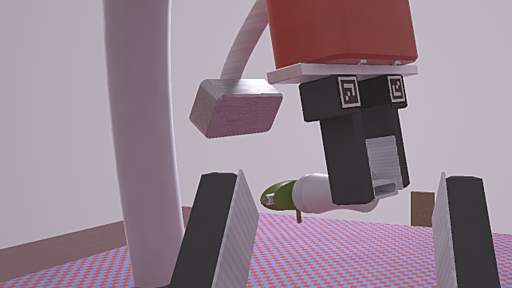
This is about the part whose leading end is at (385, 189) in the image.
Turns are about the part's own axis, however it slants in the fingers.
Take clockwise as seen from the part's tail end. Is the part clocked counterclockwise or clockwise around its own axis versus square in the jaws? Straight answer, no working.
counterclockwise

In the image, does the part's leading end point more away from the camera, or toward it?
toward

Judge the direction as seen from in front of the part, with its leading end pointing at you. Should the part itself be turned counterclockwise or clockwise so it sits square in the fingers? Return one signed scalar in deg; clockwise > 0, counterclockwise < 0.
-5
